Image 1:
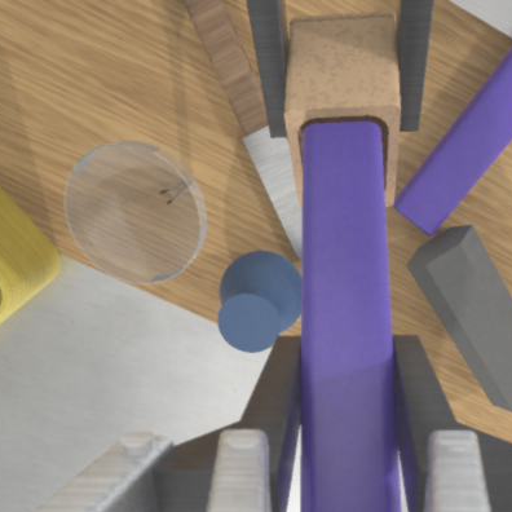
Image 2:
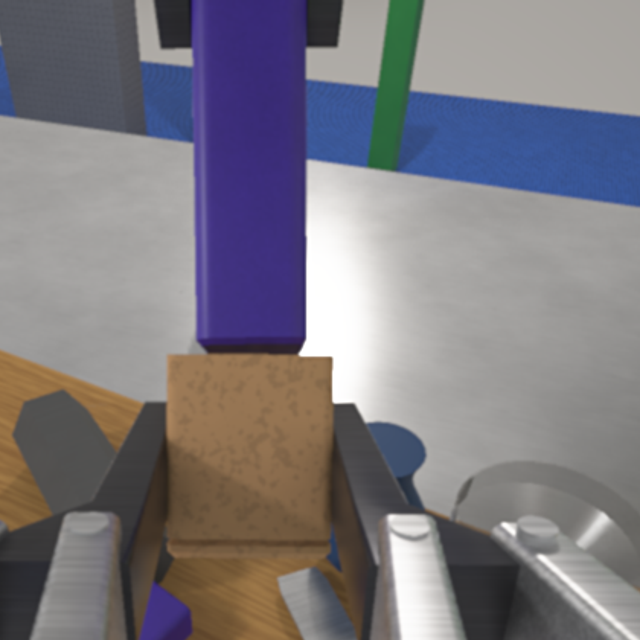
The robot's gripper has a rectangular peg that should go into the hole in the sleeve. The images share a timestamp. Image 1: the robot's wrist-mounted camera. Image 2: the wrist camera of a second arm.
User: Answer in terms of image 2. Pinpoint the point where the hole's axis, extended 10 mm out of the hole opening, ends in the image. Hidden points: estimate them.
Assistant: (250,307)
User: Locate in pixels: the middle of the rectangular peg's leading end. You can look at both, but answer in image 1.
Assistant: (342,159)
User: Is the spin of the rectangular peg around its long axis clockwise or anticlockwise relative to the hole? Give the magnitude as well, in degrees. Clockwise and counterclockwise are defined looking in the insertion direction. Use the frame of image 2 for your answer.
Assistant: 2° clockwise
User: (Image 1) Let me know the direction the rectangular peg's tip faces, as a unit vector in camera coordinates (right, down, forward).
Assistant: [-0.01, -0.94, 0.34]
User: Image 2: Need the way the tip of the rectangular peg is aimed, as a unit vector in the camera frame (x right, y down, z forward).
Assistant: [0.01, 1.00, 0.05]
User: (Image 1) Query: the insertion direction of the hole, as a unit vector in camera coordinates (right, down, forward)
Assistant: [0.01, -0.93, 0.38]
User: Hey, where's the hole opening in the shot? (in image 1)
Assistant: (344,163)
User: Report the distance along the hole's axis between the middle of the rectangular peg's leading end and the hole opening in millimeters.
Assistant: 1.4 mm
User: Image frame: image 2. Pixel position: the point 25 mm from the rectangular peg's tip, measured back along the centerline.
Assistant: (252,214)
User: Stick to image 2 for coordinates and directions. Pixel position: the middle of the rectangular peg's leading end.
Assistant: (253,352)
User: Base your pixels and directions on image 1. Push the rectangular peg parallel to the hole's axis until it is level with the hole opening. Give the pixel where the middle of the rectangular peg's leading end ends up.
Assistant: (342,155)
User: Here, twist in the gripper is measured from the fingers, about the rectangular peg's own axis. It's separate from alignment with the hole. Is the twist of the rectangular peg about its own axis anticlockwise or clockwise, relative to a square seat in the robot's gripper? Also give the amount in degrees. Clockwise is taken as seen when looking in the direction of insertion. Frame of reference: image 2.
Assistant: 0°
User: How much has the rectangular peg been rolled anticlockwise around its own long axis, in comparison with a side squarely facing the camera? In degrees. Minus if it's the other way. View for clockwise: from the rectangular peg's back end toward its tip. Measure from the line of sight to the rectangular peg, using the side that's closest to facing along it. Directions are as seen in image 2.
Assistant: -1
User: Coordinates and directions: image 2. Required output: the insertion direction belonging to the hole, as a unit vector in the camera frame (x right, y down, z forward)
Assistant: [-0.01, 1.00, 0.09]
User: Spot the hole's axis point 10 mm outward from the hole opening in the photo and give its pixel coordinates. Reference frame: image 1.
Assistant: (344,193)
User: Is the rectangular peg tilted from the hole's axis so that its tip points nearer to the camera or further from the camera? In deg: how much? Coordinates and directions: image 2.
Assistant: 2° nearer
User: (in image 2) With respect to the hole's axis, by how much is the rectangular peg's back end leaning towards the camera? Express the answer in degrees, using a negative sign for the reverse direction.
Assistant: -2
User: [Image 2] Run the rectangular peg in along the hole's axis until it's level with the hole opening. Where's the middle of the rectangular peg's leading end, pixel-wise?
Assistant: (253,360)
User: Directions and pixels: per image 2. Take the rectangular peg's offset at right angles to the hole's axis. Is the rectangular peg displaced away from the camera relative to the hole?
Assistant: No
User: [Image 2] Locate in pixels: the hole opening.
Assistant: (250,361)
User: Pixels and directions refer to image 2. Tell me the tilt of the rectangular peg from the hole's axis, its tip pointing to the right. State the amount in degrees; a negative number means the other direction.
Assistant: +1
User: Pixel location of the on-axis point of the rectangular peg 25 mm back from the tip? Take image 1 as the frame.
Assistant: (343,242)
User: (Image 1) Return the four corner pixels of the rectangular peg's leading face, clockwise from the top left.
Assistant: (306,123), (377,121), (372,190), (312,192)
